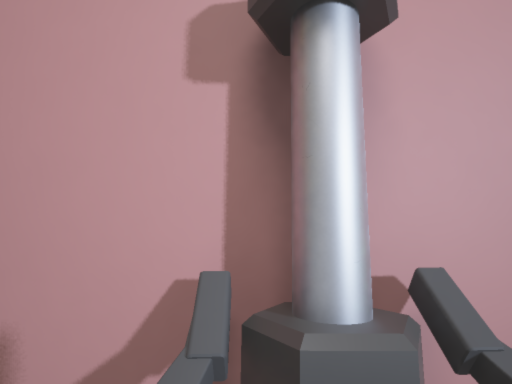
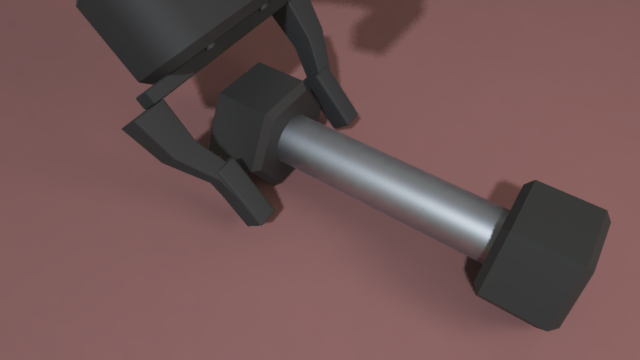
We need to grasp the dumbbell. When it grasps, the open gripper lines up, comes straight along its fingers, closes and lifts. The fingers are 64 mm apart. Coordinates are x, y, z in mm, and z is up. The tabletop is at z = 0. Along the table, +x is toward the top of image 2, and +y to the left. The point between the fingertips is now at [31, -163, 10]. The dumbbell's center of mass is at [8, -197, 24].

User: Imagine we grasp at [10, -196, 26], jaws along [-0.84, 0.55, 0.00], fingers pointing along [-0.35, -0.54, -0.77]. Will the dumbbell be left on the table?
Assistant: No.
